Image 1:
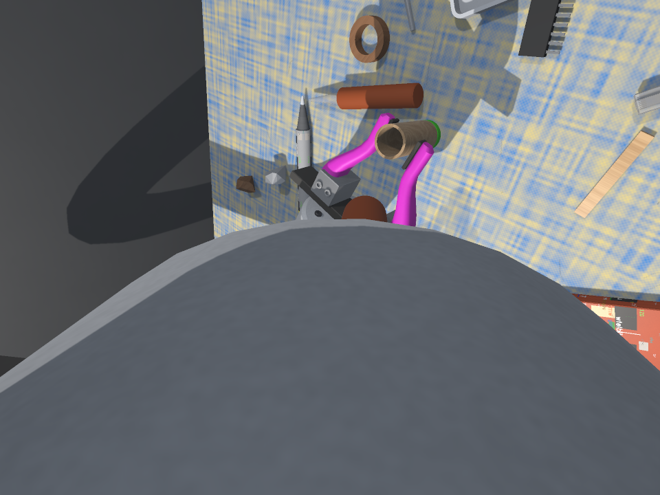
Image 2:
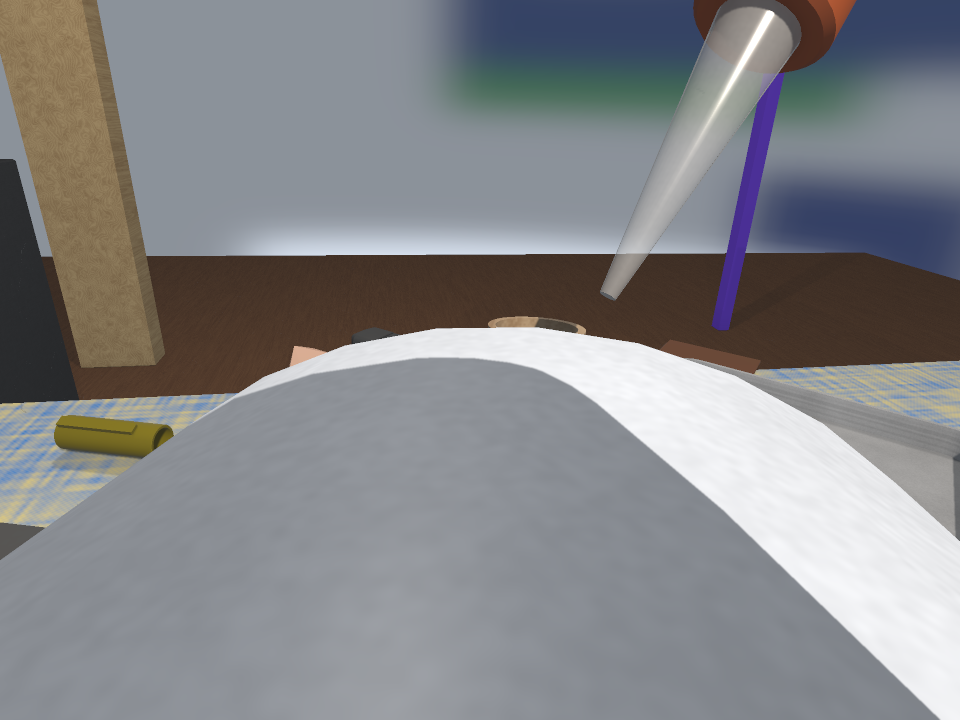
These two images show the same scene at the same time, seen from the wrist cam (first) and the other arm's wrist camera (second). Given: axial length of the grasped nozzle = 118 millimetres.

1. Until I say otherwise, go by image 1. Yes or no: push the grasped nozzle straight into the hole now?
No. Swing the grasped nozzle's tail end 8° up in the image and 29° farther from the camera, pivoting on its tip. Shift the grasped nozzle 0.0243 m up in the image and 0.0155 m closer to the camera. Then slide it straight in.
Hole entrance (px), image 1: (389, 141)
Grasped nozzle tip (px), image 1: (366, 196)
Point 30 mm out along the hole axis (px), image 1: (358, 147)
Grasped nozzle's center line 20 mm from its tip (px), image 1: (365, 205)
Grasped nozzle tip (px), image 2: (607, 296)
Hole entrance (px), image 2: (536, 326)
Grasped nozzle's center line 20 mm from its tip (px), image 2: (680, 165)
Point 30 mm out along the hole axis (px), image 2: (549, 155)
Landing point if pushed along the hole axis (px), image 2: (599, 372)
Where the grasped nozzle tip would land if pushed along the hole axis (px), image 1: (376, 192)

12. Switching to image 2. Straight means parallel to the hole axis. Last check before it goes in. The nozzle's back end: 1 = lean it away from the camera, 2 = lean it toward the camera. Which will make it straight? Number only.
2

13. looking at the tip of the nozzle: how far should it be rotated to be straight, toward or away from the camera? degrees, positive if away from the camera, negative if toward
+20°
